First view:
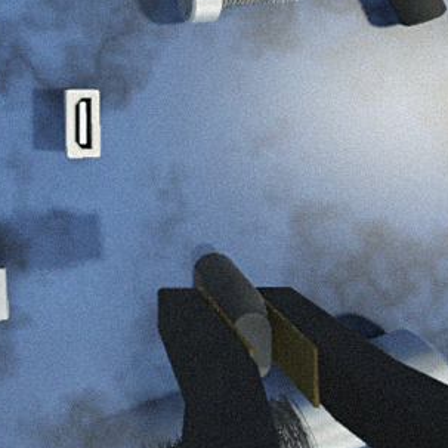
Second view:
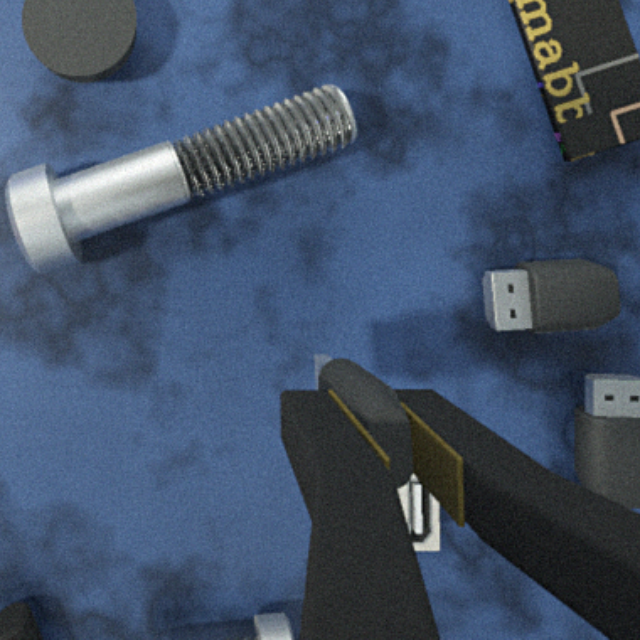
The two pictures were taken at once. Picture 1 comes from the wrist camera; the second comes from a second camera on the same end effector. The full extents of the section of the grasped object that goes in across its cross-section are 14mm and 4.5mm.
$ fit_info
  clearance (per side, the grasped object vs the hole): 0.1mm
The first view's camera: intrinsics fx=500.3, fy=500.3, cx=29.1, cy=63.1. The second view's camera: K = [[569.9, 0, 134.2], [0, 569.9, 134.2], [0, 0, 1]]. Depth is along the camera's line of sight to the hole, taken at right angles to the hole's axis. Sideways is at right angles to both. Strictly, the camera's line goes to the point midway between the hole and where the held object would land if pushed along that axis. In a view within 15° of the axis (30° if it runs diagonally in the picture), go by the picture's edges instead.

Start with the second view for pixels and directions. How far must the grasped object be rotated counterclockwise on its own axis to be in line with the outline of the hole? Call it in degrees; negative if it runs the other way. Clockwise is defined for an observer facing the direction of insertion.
0

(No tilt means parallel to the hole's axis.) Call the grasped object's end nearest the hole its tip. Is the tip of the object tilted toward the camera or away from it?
away

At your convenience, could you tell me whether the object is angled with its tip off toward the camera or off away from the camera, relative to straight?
Away

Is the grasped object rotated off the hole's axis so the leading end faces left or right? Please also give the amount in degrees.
4° left

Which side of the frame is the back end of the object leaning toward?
Right

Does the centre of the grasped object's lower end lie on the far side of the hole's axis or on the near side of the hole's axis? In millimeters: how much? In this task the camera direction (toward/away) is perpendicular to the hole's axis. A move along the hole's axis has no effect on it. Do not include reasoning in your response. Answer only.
44 mm to the near side

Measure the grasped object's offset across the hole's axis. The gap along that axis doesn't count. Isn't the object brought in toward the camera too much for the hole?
Yes
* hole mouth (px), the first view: (83, 123)
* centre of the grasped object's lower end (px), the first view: (200, 271)
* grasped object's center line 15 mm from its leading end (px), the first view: (222, 303)
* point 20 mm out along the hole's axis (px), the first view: (92, 130)
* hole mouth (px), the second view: (420, 511)
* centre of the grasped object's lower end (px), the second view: (325, 388)
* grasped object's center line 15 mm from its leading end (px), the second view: (353, 413)
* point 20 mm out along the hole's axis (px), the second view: (469, 572)
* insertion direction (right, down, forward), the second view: [0.00, 0.04, 1.00]
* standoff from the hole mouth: 15 mm
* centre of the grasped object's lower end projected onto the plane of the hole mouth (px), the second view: (305, 363)
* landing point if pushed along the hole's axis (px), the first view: (182, 250)
